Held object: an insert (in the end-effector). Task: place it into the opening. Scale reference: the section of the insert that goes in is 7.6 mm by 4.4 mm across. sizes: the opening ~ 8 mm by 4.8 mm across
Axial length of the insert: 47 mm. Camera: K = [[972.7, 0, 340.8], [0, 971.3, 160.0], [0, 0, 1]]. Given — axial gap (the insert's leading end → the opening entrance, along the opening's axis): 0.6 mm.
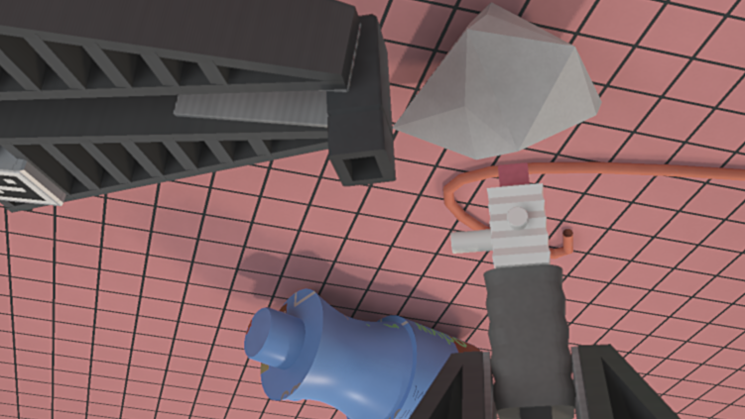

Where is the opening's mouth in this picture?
[363, 168]
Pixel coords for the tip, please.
[513, 173]
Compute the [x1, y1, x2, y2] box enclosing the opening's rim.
[342, 155, 383, 181]
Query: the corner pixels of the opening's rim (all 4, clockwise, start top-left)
[342, 159], [374, 155], [383, 177], [352, 181]
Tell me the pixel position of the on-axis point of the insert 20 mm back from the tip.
[525, 300]
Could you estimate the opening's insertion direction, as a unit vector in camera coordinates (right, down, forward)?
[-0.04, -0.90, 0.43]
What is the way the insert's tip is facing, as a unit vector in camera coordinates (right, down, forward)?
[-0.01, -0.90, 0.43]
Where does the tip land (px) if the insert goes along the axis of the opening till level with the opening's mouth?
[513, 170]
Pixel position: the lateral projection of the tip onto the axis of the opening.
[363, 172]
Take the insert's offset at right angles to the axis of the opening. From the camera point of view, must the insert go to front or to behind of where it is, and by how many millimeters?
To front, 5.2 mm
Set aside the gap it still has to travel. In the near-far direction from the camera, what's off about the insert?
It's too far from the camera.
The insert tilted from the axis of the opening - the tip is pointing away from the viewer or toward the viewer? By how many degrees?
0°
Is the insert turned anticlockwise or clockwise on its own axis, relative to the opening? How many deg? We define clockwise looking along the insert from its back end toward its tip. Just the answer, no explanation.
0°
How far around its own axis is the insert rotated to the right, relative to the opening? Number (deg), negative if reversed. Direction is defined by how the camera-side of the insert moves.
0
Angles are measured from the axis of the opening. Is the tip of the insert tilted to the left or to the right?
The tip is tilted to the right.
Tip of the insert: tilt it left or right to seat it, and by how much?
Left by 2°
